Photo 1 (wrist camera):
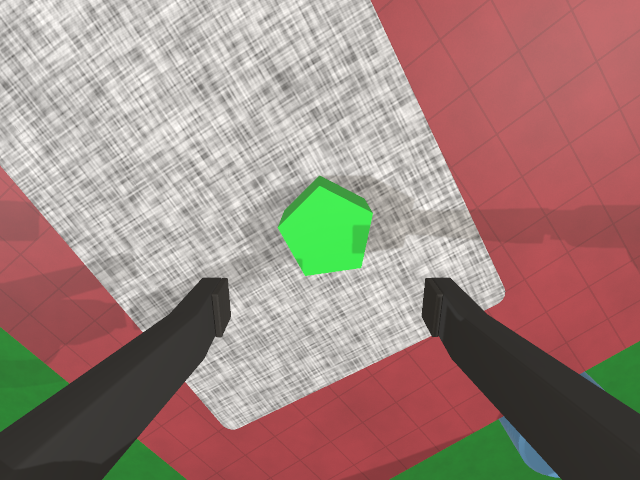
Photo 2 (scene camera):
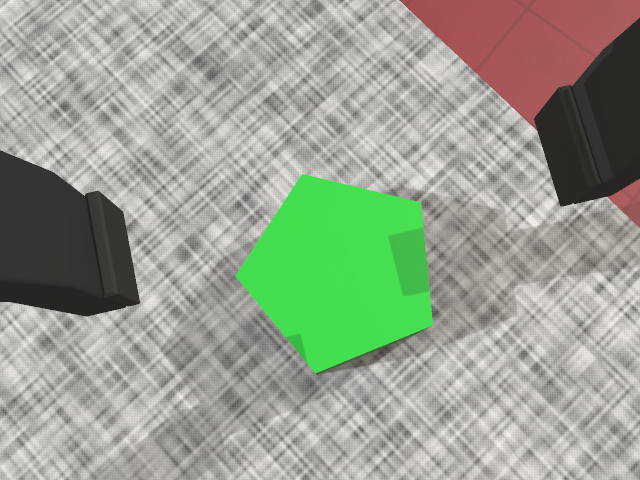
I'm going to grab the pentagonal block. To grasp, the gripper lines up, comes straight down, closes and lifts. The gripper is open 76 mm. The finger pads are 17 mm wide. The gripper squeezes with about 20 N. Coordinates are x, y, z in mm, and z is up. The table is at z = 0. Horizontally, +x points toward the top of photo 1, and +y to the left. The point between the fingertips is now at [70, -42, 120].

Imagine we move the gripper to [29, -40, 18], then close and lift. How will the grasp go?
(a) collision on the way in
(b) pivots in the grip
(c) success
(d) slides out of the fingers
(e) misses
e
